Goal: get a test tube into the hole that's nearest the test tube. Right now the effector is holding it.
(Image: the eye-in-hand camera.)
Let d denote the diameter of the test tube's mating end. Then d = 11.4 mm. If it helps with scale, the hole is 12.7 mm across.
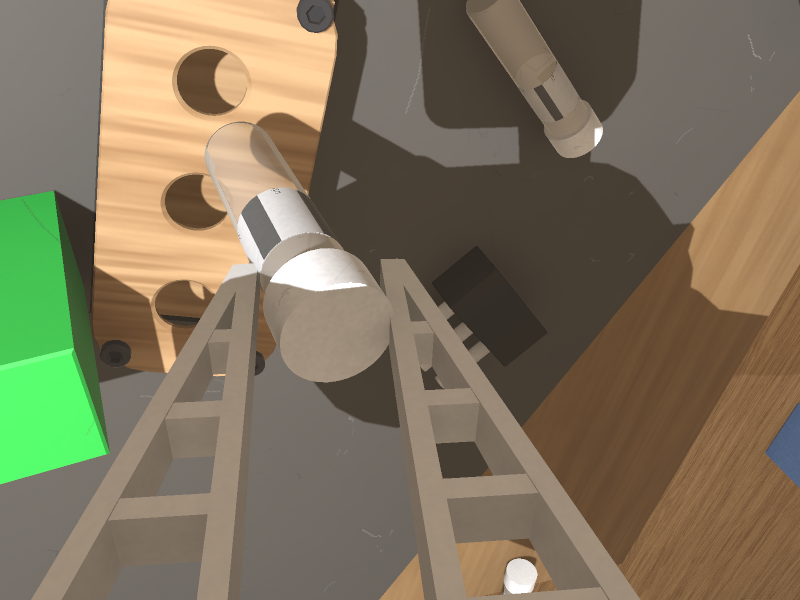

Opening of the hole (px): (212, 84)
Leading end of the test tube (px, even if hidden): (238, 152)
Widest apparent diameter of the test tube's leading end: 63 px
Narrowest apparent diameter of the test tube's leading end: 58 px
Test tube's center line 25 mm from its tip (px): (277, 222)
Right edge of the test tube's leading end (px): (269, 150)
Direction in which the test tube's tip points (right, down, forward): [-0.37, -0.53, 0.76]
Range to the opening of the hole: 15.5 cm
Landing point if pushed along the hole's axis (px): (235, 100)
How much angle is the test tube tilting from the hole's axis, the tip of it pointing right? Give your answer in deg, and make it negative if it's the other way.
-11
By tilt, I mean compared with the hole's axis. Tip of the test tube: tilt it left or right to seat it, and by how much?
Right by 11°
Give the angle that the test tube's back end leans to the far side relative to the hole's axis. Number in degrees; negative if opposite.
-1
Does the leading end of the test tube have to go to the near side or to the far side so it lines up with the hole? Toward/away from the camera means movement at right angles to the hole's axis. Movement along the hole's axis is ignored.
Near side
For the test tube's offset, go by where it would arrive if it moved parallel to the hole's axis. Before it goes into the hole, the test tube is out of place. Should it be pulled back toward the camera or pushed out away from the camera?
Pulled back
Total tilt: 11°
